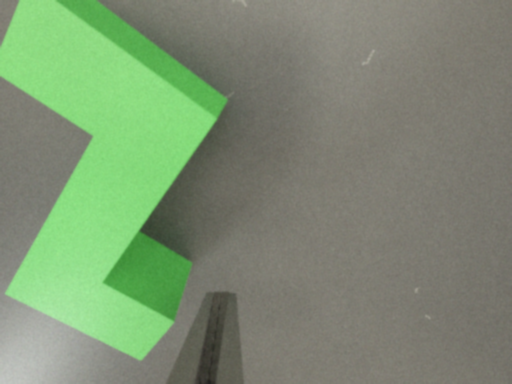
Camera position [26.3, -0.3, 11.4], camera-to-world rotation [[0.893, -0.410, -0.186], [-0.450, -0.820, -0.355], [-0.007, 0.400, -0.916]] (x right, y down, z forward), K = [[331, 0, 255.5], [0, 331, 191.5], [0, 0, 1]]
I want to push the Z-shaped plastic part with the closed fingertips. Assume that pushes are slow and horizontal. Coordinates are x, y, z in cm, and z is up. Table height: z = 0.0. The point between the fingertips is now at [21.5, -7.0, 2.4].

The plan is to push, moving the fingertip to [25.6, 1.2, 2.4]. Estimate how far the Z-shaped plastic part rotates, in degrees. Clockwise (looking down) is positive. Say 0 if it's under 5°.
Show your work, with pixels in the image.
The push goes from [222, 303] to [202, 1].
In the image, it goes mostly up.
The center of mass is at [120, 193]. Projected to the push's height, it's at [110, 204].
The push's line passes right of the center of mass.
Pushing up, right of the center of mass, turns it counterclockwise.
Answer: -11

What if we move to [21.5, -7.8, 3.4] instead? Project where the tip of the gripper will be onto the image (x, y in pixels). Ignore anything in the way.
[230, 342]

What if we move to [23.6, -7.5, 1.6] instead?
[281, 276]

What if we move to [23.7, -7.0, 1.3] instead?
[277, 261]

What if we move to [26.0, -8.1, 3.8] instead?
[368, 310]

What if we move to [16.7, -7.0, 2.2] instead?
[110, 344]
